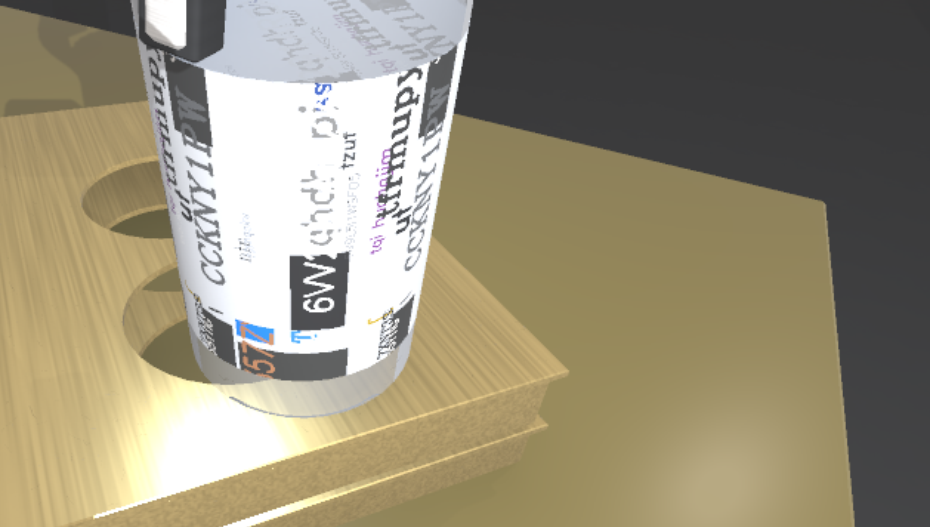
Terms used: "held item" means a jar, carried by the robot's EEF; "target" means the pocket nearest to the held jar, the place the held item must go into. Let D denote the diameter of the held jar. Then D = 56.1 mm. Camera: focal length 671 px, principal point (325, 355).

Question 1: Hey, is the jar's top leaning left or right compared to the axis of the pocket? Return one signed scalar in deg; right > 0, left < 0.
-2
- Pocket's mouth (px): (233, 309)
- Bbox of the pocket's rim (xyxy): [122, 250, 340, 384]
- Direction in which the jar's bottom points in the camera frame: [-0.03, 0.66, 0.75]
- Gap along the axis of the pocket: 4 mm
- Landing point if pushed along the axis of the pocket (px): (301, 346)
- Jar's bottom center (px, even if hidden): (302, 334)
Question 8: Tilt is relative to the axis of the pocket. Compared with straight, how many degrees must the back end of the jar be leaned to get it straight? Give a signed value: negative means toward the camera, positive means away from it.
+6°
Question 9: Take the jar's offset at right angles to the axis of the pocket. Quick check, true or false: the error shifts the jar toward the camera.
True
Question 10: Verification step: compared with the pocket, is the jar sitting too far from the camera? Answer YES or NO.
NO
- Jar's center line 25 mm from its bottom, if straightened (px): (304, 253)
